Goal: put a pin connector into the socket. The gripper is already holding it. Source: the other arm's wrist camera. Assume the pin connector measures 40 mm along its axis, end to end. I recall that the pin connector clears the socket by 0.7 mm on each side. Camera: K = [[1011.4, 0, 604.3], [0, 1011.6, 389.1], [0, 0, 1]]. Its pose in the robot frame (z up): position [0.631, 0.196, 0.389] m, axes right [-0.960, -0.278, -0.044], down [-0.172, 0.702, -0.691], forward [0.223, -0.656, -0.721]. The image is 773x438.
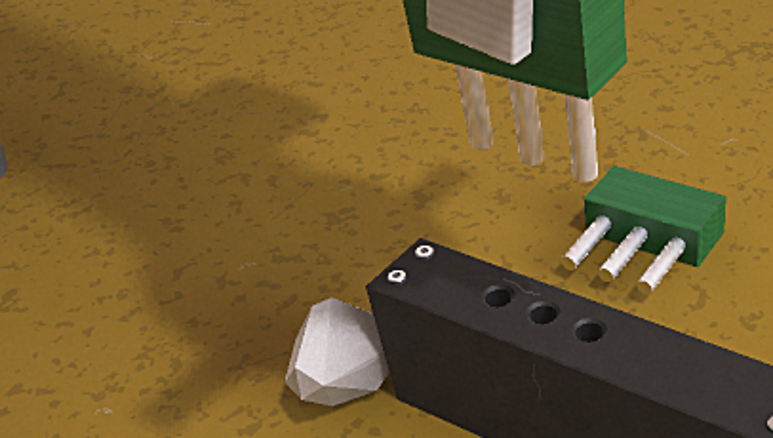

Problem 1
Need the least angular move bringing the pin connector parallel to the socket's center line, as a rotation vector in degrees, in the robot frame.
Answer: [2, -1, 0]
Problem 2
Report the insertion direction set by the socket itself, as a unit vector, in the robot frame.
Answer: [0.00, 0.00, -1.00]
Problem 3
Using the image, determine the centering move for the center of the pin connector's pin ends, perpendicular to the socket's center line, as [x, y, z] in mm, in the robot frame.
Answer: [1.0, 1.4, 0.0]
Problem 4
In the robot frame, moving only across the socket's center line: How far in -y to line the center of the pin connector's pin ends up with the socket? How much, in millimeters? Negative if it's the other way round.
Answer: -1.4
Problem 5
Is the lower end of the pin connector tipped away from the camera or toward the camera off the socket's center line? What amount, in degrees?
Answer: 1.7° away
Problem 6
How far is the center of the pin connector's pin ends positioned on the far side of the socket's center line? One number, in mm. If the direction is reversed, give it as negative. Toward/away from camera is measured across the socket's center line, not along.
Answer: 0.9
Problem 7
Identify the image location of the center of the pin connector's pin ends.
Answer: (532, 158)
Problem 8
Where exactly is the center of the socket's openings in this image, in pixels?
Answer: (543, 312)
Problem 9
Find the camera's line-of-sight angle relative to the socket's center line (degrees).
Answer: 48.5
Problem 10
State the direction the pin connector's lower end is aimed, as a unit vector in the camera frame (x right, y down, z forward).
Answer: [0.06, 0.67, 0.74]
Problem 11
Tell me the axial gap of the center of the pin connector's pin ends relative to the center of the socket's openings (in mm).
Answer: 38.9
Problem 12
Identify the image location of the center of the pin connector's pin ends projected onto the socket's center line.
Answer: (525, 161)
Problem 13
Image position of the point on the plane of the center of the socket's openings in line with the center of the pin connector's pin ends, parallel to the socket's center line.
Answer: (549, 309)
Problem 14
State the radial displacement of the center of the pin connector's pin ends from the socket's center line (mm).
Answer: 1.7
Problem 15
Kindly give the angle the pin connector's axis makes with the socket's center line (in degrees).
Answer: 2.1
